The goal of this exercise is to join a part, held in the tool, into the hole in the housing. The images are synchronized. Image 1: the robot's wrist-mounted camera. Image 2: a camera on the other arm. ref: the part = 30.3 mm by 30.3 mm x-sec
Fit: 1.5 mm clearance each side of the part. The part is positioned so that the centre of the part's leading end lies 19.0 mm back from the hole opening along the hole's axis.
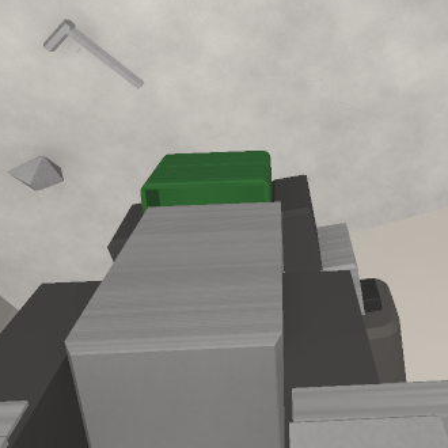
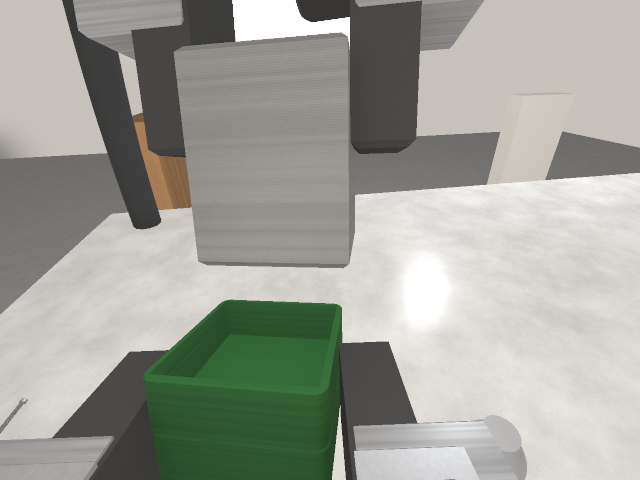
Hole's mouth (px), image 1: (209, 239)
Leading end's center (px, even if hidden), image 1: (220, 258)
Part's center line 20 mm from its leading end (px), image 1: (206, 320)
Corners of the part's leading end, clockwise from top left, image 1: (155, 208), (275, 204), (280, 303), (169, 308)
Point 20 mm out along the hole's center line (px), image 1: (196, 285)
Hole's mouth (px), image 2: (260, 333)
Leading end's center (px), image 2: (290, 248)
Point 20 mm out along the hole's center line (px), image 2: (254, 251)
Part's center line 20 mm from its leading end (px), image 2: (286, 164)
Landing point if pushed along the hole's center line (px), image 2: (293, 320)
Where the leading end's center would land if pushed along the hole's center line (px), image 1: (229, 217)
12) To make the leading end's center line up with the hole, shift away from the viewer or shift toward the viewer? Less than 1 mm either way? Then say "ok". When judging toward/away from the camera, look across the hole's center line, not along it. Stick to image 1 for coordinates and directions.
Away
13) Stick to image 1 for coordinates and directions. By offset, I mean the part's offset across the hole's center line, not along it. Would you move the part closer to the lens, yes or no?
No
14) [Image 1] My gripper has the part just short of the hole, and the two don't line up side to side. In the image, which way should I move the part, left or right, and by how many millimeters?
Left, 4.1 mm
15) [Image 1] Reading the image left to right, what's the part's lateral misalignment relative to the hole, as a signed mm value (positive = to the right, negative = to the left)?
+4.1 mm
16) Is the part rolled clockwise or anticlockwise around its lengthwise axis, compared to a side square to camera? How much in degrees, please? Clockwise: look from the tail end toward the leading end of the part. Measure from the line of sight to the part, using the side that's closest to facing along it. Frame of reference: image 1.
15° anticlockwise
